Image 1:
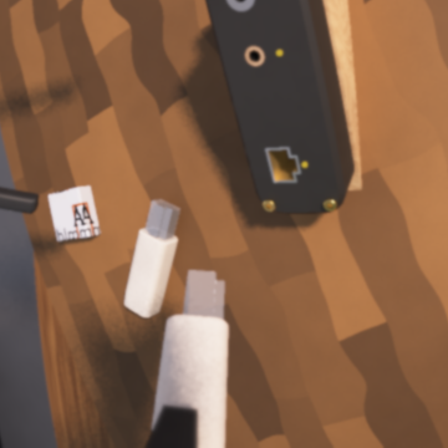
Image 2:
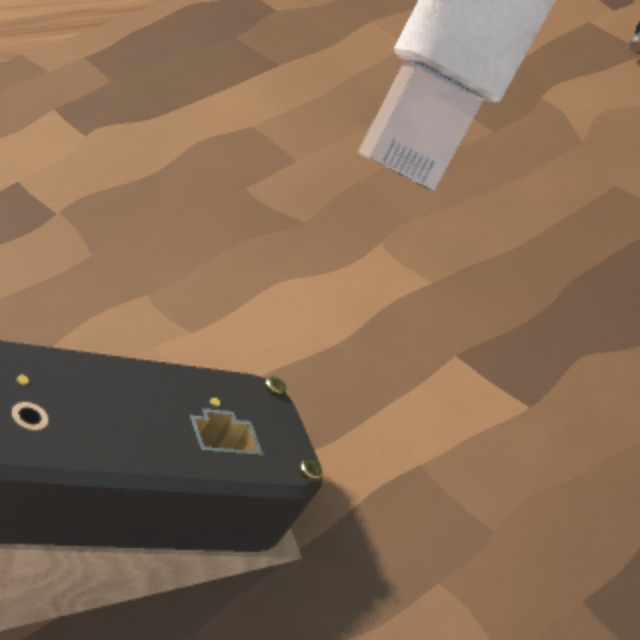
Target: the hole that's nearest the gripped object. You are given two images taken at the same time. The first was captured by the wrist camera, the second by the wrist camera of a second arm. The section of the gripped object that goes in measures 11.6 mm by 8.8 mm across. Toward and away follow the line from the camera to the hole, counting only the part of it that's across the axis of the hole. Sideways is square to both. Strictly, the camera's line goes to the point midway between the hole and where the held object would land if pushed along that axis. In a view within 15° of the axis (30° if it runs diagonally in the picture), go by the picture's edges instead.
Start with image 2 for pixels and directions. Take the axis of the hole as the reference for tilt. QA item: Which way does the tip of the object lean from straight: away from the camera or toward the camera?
The tip leans 21° toward the camera.
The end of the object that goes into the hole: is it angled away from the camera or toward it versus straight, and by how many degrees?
Toward the camera, 21°
